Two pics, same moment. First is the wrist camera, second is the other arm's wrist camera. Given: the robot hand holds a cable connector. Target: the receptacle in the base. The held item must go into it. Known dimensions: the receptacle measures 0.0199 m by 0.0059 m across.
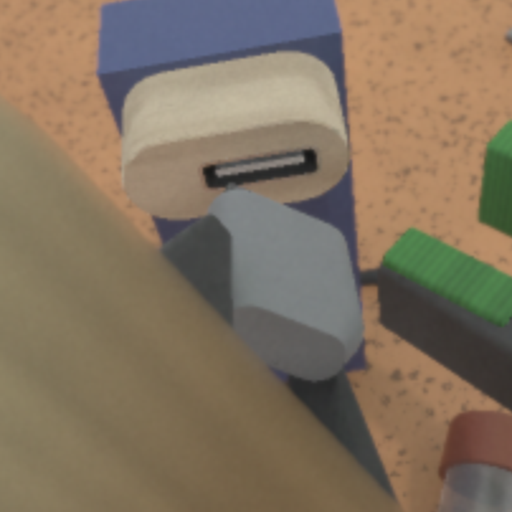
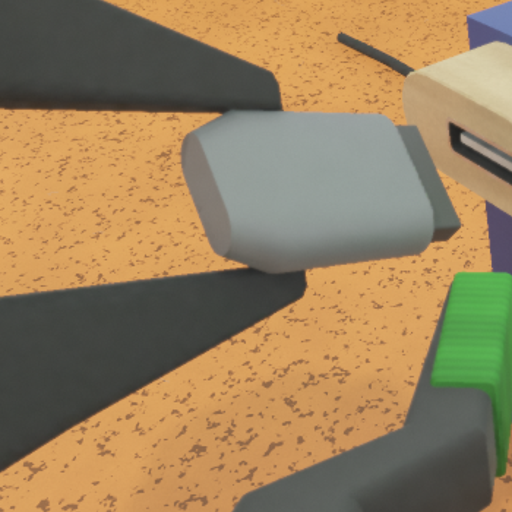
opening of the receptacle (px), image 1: (260, 169)
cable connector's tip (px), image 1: (275, 216)
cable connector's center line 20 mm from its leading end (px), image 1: (279, 280)
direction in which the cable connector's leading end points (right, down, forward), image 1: [-0.01, -0.54, 0.84]
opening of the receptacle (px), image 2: (485, 155)
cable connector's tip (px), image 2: (431, 182)
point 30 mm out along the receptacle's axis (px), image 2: (329, 227)
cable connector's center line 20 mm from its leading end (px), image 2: (317, 188)
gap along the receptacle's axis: 12.2 mm
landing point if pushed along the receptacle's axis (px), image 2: (490, 155)
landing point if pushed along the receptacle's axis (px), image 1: (269, 164)
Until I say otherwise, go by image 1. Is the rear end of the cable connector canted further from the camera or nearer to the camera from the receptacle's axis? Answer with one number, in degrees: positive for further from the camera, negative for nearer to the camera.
-21
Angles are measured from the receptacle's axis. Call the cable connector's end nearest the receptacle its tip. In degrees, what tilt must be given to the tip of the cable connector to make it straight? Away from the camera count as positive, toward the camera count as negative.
-21°
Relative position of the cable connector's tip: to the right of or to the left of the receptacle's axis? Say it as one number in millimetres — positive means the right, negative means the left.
1.6
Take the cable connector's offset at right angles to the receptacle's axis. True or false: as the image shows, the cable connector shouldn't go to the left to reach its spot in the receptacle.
False
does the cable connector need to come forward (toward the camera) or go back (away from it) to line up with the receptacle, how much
back, 0.8 mm
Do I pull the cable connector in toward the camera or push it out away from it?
Push it out away from the camera, 0.8 mm.
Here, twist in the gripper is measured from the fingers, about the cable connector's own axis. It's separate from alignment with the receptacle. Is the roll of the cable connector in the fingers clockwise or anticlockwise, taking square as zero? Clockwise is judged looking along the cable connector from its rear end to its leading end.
anticlockwise
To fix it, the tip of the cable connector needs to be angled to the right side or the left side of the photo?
It needs to be angled to the left side.
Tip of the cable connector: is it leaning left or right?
Right.
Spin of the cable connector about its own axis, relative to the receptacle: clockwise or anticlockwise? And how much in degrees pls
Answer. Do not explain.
35° clockwise
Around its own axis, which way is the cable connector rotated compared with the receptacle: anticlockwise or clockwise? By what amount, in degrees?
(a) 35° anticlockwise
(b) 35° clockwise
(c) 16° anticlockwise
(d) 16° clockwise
b
